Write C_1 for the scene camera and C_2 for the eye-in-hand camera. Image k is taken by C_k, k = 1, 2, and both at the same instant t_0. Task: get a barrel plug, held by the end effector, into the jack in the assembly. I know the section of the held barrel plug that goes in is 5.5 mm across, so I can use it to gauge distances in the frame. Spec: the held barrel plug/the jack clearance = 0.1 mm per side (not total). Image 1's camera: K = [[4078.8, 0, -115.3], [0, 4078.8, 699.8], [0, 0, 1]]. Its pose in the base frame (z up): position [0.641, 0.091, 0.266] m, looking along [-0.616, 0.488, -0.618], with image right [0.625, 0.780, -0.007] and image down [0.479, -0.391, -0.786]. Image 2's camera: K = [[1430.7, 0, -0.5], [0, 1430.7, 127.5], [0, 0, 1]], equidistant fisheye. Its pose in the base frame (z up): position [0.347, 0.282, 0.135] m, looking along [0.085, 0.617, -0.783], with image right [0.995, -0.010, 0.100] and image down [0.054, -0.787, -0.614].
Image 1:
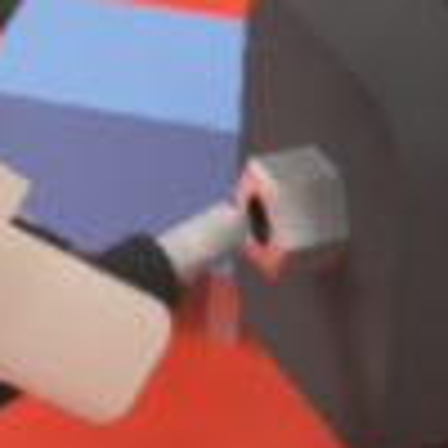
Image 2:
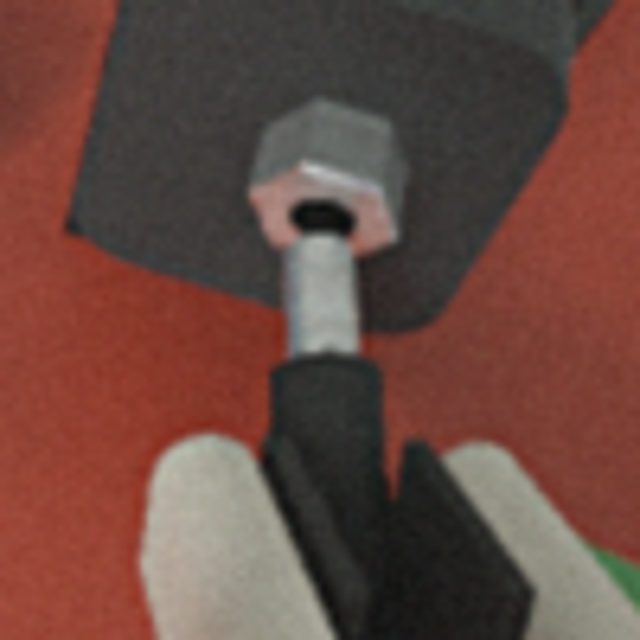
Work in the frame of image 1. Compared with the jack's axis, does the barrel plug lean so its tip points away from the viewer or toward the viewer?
Away
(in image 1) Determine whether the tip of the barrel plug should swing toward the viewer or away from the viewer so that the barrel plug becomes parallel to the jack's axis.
Toward
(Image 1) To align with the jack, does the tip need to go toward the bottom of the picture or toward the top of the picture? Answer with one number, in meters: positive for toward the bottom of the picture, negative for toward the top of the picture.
0.000
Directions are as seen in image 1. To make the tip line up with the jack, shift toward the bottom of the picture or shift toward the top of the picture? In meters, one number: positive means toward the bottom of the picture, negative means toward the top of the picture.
0.000
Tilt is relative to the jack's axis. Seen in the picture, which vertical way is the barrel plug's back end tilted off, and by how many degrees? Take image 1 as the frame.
Down, 15°
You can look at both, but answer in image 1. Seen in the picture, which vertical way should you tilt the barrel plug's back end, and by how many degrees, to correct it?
Up, 15°
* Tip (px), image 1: x=236, y=224
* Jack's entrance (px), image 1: x=258, y=219
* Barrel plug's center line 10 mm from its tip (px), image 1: x=161, y=266
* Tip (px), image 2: x=317, y=243
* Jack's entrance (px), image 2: x=322, y=219
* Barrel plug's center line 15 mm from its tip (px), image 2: x=327, y=422
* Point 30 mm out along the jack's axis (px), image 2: x=248, y=555
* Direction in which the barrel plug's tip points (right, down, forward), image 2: [0.04, -0.86, 0.51]
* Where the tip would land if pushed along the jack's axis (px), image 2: x=322, y=219
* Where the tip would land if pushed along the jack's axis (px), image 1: x=258, y=219
